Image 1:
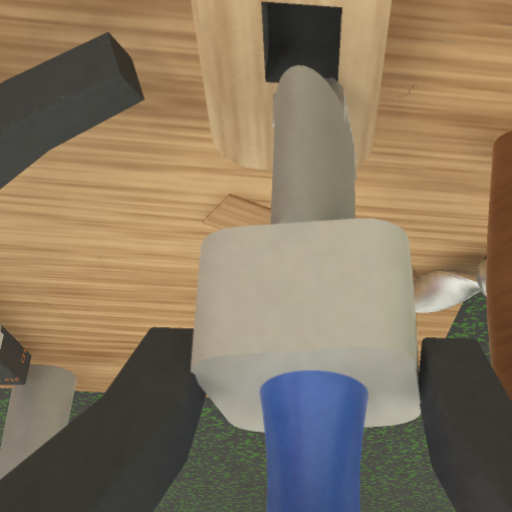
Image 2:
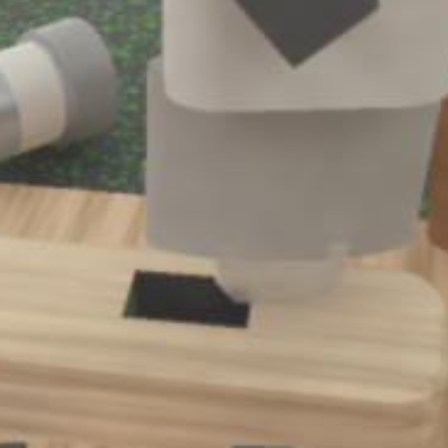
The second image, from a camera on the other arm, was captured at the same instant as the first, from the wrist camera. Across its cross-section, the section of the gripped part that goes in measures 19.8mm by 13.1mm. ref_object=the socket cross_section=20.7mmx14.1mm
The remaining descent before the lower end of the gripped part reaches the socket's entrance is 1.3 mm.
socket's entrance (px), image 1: [301, 46]
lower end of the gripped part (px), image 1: [316, 100]
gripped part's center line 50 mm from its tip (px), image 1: [315, 331]
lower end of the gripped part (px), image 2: [271, 288]
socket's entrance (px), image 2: [188, 298]
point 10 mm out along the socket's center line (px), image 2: [190, 248]
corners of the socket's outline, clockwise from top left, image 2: [135, 269], [254, 279], [247, 329], [120, 317]
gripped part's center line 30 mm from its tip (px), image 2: [289, 121]
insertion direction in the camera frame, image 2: [0.08, 0.76, 0.65]
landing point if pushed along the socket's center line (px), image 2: [271, 294]
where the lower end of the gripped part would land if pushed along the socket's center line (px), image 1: [317, 95]
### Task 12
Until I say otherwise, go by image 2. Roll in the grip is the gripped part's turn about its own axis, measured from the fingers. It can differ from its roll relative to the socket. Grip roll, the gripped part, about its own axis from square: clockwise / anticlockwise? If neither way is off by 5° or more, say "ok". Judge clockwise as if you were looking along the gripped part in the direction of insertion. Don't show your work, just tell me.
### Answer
anticlockwise
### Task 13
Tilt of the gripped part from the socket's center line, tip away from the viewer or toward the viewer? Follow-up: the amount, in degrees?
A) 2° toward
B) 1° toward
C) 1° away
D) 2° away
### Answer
A
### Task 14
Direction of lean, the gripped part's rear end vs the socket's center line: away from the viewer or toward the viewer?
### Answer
away
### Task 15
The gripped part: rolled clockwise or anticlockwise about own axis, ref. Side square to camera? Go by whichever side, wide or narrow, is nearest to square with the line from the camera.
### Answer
anticlockwise
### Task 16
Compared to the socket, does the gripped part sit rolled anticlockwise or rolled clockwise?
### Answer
anticlockwise
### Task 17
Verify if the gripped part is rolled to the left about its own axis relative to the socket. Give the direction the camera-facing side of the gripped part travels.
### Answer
no
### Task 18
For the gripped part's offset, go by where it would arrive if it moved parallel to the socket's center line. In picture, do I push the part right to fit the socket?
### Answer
No
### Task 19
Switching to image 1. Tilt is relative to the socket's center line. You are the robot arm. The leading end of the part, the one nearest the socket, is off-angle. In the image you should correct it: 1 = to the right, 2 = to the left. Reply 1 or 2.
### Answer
1
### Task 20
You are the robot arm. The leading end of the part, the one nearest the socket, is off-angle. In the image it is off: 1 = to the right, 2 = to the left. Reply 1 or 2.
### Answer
2
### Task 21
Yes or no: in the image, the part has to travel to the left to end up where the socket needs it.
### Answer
Yes
